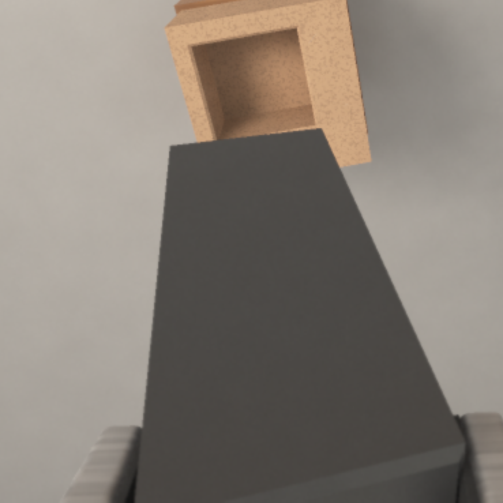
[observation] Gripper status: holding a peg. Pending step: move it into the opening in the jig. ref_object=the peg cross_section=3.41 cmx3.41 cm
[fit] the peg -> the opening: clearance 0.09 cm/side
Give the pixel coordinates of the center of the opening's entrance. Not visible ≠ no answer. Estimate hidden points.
(255, 88)
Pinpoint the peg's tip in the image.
(254, 197)
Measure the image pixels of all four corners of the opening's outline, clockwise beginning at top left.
(190, 47), (296, 28), (315, 126), (217, 143)
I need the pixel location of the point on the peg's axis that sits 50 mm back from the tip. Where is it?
(279, 353)
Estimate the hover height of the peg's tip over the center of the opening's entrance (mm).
69.1 mm
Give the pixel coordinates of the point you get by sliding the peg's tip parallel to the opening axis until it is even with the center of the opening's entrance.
(267, 103)
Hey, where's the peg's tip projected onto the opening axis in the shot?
(237, 177)
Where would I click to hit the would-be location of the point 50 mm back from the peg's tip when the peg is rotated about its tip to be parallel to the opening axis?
(234, 346)
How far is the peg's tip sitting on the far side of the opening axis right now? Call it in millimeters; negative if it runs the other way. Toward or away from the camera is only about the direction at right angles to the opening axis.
4.8
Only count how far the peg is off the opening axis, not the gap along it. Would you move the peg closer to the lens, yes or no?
Yes
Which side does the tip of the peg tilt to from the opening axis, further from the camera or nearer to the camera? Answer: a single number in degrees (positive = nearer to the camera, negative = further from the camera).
1
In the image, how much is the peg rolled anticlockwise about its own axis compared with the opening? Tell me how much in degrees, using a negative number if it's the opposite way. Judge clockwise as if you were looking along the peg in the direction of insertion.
-7
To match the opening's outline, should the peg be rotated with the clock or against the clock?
against
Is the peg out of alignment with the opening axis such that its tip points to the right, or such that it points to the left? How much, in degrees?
Left, 9 deg
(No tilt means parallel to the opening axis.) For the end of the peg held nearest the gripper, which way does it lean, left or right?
right
